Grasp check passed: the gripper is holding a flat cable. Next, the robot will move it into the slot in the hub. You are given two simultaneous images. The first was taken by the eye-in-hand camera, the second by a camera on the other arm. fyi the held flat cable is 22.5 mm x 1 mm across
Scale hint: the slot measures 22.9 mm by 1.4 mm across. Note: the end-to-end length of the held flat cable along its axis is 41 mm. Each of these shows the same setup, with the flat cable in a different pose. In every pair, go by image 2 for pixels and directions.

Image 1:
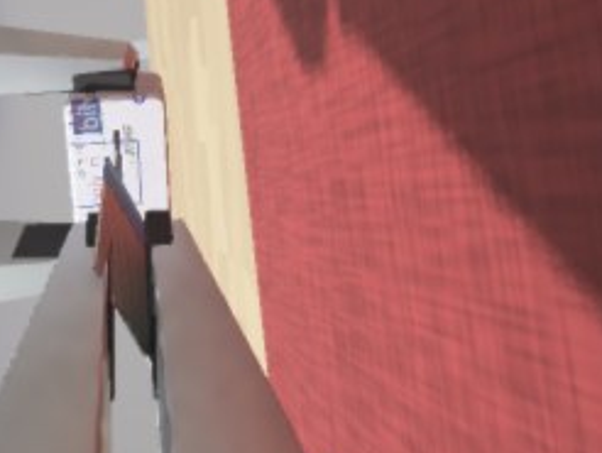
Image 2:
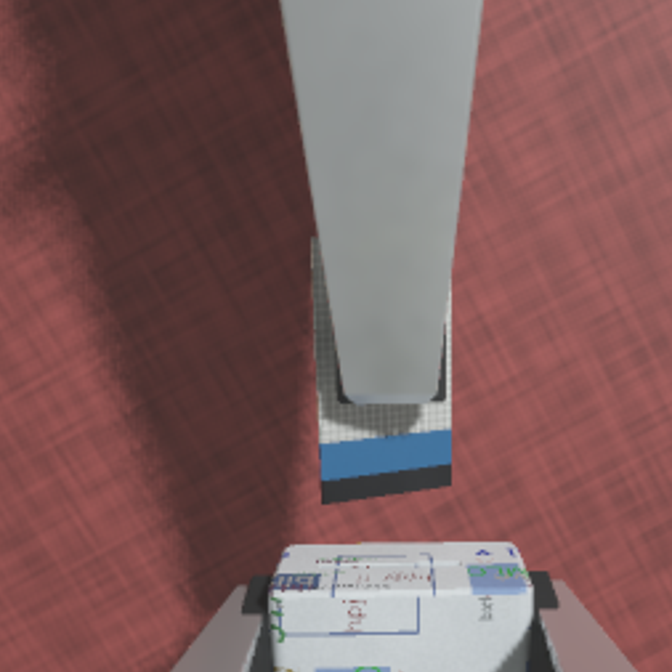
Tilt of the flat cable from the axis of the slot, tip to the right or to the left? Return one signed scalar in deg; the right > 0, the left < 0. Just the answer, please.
0

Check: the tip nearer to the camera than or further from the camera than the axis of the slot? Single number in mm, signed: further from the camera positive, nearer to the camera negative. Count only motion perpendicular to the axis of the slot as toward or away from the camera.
2.1

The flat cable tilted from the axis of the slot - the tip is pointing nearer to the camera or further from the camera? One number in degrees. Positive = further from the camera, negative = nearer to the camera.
2

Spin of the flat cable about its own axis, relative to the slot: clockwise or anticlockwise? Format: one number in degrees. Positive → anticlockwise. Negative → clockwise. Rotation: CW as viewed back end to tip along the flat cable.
22

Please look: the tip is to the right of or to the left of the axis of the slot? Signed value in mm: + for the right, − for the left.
-0.1

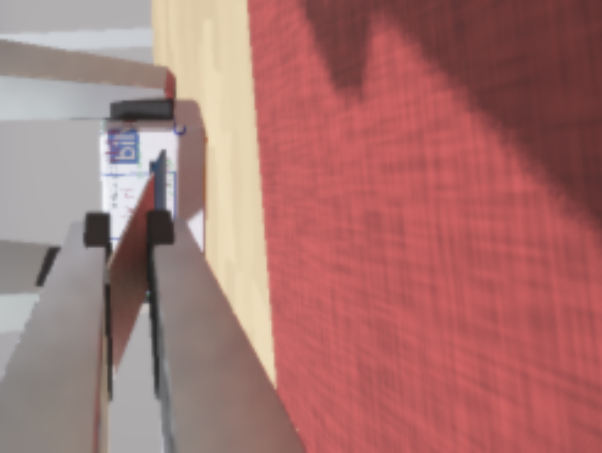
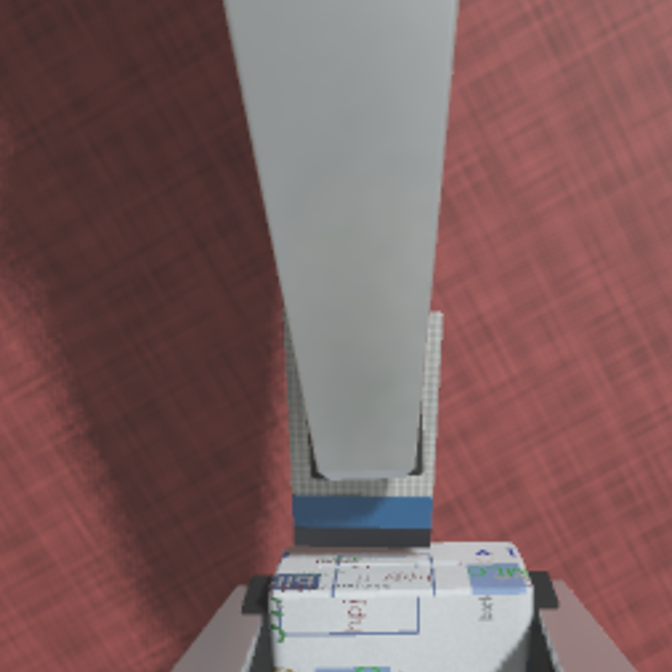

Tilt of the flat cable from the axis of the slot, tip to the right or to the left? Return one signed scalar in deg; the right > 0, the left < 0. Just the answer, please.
-2

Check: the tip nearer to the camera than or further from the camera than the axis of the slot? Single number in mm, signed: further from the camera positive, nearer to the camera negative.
2.1

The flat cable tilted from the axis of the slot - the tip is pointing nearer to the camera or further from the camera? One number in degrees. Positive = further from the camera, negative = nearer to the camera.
16

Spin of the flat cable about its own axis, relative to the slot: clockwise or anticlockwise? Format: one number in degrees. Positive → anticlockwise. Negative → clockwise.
0

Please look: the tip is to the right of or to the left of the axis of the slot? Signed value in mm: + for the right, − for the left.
-4.5

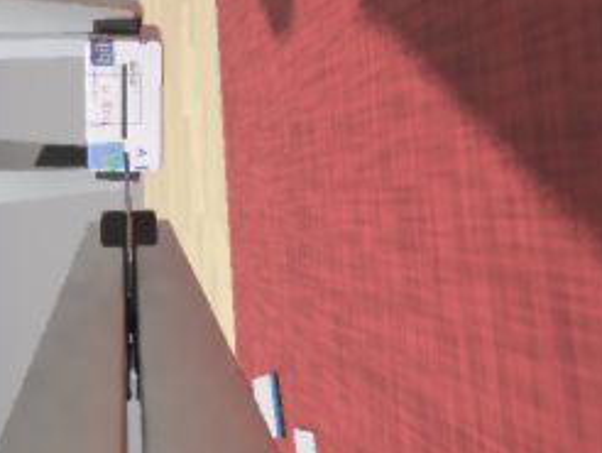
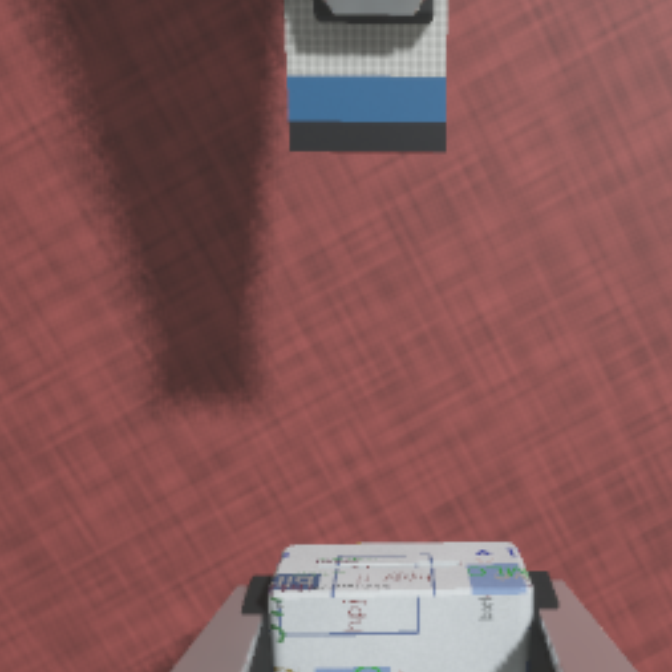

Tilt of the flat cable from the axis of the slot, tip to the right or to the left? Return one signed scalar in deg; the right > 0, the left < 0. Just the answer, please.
0

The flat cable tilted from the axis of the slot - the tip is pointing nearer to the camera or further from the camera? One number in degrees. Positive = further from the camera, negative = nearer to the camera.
0

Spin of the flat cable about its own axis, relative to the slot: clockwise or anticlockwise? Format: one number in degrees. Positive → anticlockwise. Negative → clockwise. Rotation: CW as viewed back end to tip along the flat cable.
1

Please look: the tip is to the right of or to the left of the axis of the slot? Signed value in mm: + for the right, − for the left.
-2.1
